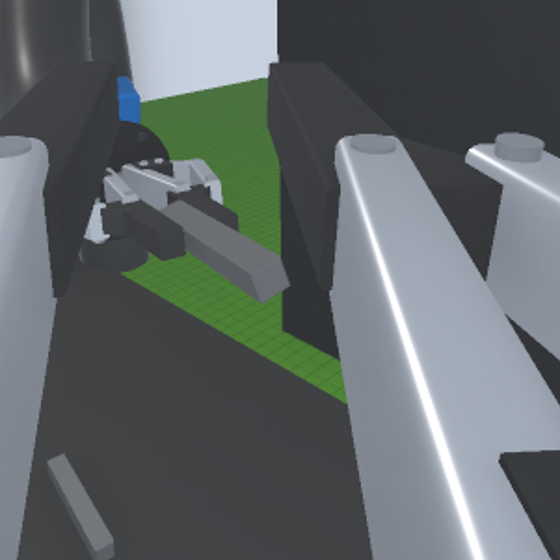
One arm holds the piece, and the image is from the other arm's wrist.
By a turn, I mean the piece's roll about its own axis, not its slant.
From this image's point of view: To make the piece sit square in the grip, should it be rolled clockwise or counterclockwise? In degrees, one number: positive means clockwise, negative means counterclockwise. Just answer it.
16
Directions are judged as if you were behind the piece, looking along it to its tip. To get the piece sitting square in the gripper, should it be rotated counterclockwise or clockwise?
counterclockwise
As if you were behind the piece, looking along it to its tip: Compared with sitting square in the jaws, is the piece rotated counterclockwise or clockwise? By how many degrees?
16° clockwise
